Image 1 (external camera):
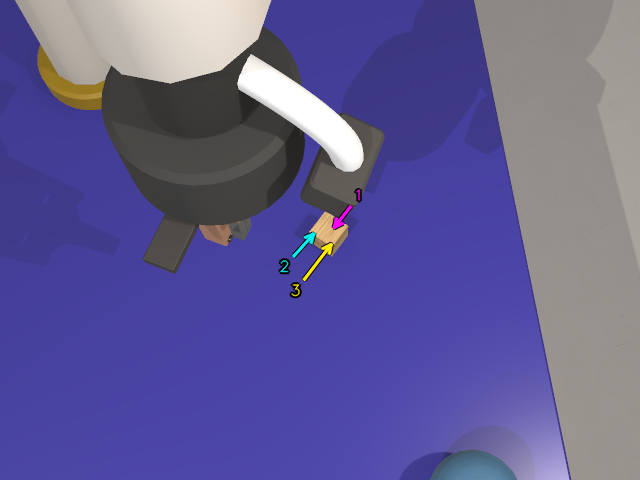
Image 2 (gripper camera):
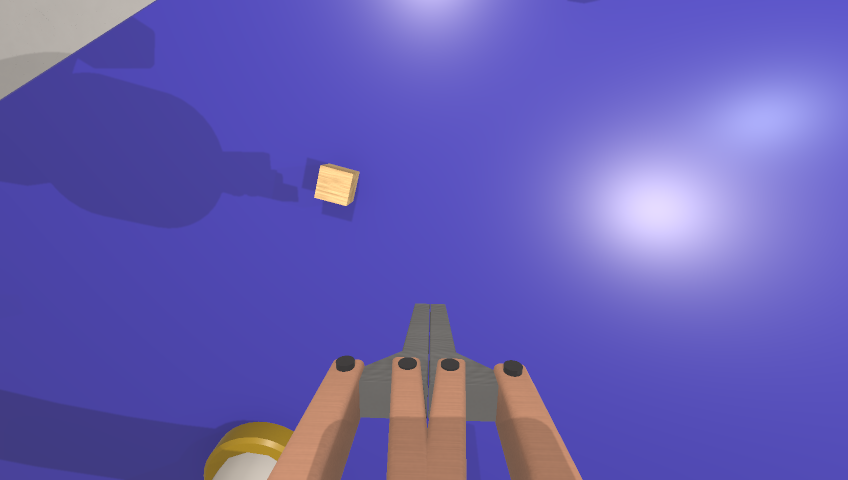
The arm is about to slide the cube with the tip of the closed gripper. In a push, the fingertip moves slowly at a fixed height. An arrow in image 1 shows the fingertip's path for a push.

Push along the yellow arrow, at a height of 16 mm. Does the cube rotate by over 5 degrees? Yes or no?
Yes
